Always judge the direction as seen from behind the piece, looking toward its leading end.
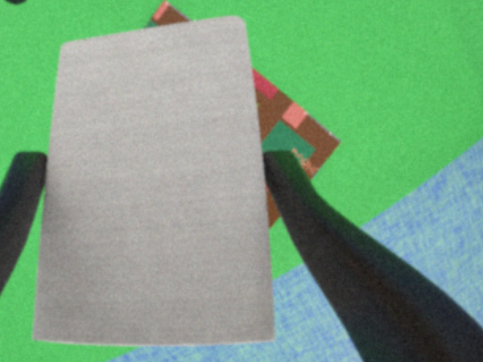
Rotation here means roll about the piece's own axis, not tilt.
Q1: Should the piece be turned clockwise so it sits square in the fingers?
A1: Yes
